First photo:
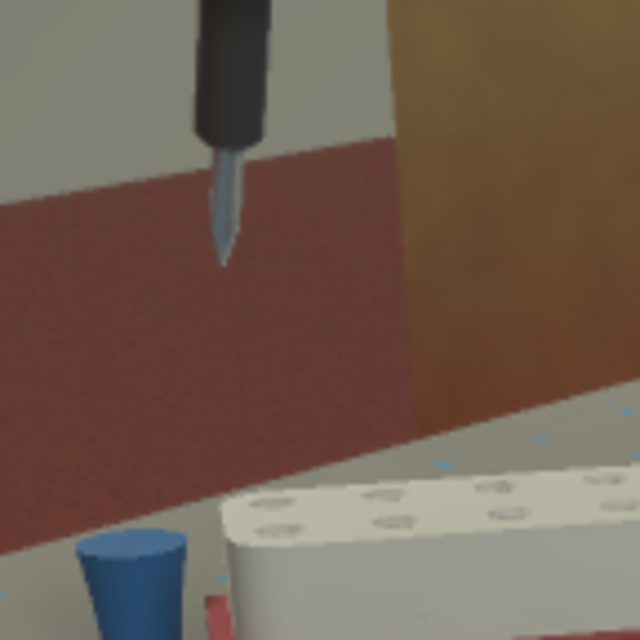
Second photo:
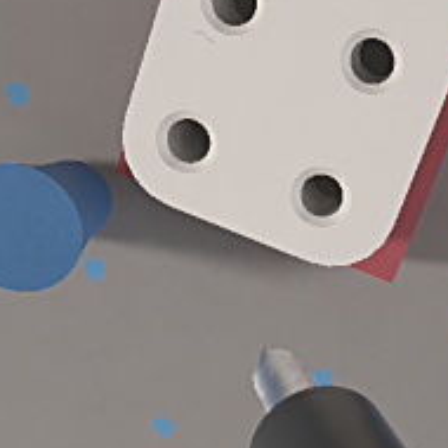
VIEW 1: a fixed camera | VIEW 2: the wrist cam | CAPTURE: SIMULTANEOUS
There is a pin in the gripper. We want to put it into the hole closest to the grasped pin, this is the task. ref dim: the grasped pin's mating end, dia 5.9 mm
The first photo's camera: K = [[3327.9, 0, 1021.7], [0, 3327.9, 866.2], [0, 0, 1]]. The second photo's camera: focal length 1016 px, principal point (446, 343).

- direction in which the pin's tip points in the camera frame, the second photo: [-0.33, -0.32, 0.89]
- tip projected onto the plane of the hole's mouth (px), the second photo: (323, 241)
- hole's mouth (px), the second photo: (320, 197)
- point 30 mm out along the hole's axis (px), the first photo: (268, 382)
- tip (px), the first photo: (222, 266)
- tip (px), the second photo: (266, 349)
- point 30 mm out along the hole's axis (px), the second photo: (293, 239)
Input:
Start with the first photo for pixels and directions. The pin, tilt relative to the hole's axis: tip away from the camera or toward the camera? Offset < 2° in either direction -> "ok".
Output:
away
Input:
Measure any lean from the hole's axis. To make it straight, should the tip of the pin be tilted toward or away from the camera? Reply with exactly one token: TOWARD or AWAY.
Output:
TOWARD
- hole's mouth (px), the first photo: (281, 530)
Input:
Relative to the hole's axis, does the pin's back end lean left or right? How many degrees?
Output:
right, 7.0°
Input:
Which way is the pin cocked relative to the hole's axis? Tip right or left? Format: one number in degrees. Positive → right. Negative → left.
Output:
-7.0
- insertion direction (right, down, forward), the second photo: [0.01, -0.32, 0.95]
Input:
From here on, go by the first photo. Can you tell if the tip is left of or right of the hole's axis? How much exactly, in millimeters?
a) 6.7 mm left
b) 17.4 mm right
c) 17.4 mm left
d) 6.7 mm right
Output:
a
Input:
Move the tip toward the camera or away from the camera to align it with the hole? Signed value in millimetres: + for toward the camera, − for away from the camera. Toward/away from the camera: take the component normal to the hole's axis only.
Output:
-3.2
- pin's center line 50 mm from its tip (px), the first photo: (233, 24)
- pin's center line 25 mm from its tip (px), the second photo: (312, 437)
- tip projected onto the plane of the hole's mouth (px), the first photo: (247, 536)
